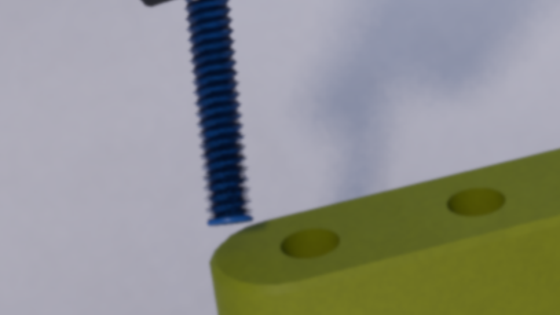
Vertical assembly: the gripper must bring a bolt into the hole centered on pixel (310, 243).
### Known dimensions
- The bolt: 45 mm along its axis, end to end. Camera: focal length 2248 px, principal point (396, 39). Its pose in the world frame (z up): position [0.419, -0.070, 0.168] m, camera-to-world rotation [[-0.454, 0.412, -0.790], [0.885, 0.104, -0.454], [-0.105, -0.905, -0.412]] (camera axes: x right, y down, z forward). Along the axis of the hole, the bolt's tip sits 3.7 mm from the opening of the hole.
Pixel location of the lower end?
(230, 223)
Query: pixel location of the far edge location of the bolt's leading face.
(230, 224)
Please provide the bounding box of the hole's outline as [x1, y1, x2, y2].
[280, 228, 339, 258]
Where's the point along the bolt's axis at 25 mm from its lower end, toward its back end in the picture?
(209, 22)
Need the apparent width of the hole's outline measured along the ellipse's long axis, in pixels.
60 px
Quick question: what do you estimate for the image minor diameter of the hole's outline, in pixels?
29 px
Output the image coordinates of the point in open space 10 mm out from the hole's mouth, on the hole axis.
(300, 171)
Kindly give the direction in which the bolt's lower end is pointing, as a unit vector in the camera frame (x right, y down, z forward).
[0.11, 0.98, -0.13]
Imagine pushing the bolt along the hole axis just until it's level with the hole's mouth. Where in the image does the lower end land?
(234, 250)
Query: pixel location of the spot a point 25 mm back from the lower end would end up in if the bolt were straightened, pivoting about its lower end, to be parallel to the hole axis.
(201, 38)
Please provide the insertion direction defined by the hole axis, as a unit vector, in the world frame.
[0.00, 0.00, -1.00]
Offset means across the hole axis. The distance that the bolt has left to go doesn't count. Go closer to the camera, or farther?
Closer.
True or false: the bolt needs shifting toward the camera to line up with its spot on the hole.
True
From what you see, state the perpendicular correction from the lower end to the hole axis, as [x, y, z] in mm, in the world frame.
[-4.2, 8.4, 0.0]
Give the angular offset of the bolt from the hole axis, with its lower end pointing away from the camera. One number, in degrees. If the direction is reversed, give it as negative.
-32
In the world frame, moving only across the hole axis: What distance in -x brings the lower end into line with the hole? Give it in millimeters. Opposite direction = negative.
+4.2
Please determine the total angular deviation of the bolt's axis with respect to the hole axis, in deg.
32°
